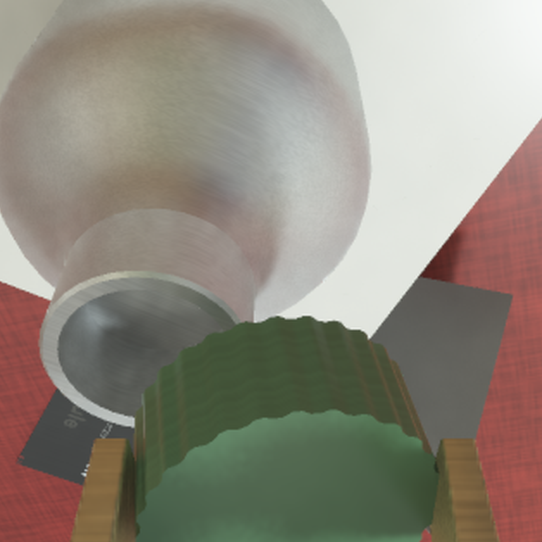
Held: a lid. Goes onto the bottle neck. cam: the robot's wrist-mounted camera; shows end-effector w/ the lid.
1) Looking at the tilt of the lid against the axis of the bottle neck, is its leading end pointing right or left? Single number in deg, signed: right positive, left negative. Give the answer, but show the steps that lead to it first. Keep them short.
Leading end at [273, 420]
10 mm back along its center line: [284, 477]
If it were straight, that would be at [272, 477]
The difference has a component of 12.3 px right
At about 7.36 px/mm, that's 12.3 / 7.36 = 1.7 mm
Its back end leans asin(1.7 / 10) = 10° that way, so its leading end points left
Final answer: -10
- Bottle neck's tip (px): [145, 357]
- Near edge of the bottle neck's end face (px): [149, 278]
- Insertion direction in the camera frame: [0.00, -0.51, 0.86]
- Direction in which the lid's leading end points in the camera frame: [-0.17, -0.52, 0.84]
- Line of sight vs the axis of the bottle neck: 45°
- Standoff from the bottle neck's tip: 10.1 mm
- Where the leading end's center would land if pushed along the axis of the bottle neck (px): [273, 369]
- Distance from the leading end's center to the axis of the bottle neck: 20.0 mm
